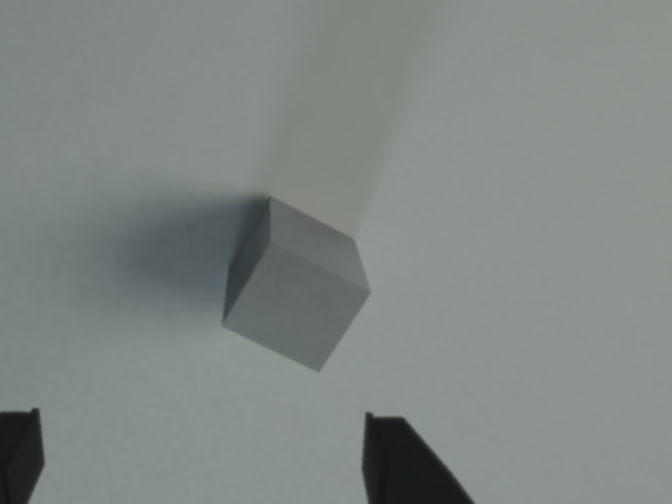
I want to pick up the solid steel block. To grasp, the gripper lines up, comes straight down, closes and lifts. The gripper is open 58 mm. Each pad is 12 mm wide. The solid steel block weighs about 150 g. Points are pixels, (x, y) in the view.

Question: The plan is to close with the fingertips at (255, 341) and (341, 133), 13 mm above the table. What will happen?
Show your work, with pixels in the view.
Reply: Way in: clear.
The fingers overlap it by 20 mm from their tips.
Width at the pads: 23 mm
Once gripped, the pads press on it head-on.
Weight: about 150 g
Center of mass: (293, 279), 2 mm horizontally from the middle of where it's gripped
The pads can hold that.
Answer: It's held firmly, and lifts cleanly.
